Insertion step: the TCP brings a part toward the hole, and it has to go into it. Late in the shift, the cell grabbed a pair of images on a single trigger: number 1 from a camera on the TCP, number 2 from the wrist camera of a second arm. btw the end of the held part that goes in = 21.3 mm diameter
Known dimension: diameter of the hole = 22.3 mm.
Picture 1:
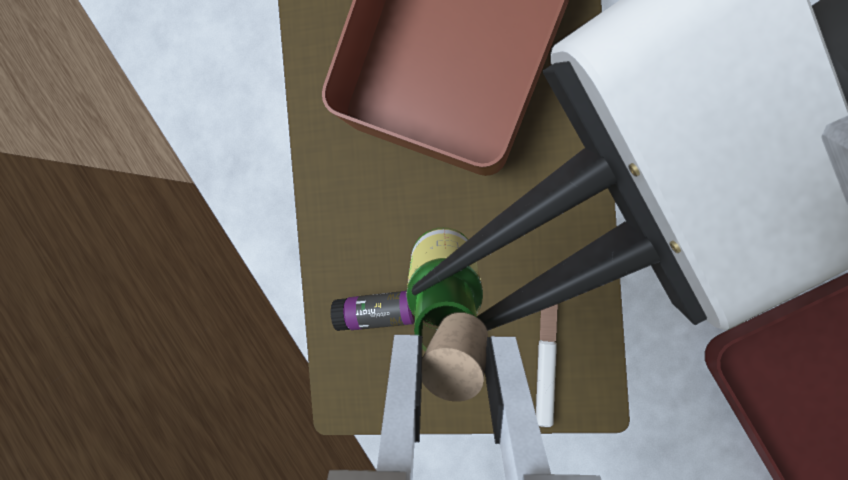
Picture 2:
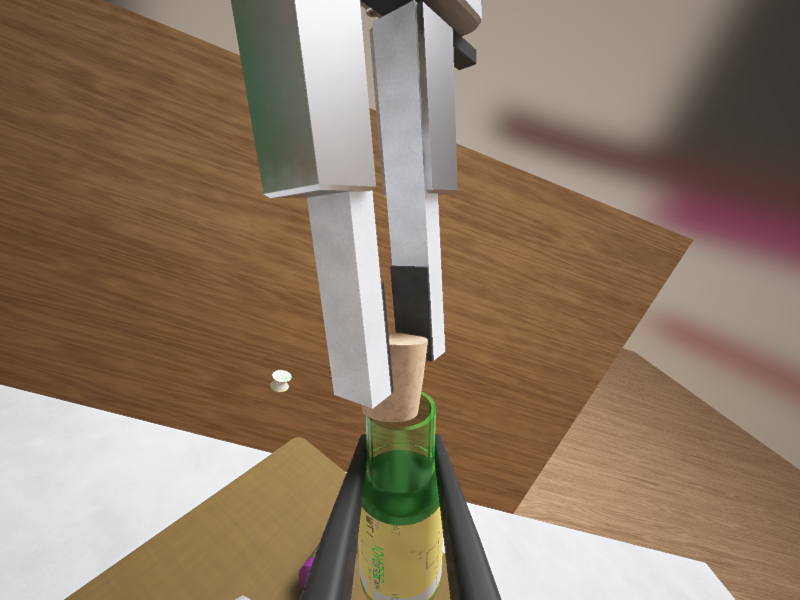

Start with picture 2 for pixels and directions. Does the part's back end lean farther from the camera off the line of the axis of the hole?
Yes

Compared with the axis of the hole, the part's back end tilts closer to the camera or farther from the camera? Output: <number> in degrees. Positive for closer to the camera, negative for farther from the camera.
-13.6

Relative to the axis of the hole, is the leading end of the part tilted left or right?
Left

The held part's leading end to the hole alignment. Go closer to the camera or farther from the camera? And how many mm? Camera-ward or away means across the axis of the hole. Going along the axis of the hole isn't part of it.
Farther, 5.4 mm
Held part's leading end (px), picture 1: [463, 334]
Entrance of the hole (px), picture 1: [446, 330]
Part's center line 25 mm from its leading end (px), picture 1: [450, 375]
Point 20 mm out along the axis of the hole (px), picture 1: [447, 359]
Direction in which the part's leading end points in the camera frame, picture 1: [0.24, -0.41, 0.88]
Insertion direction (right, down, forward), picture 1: [0.01, -0.34, 0.94]
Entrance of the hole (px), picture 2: [400, 406]
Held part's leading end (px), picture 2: [390, 409]
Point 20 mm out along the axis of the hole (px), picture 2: [400, 356]
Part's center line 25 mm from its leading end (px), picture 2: [394, 338]
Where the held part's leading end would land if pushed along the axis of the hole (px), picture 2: [390, 416]
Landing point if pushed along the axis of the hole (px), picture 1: [463, 330]

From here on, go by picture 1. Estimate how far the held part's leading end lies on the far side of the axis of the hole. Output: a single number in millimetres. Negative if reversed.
0.6
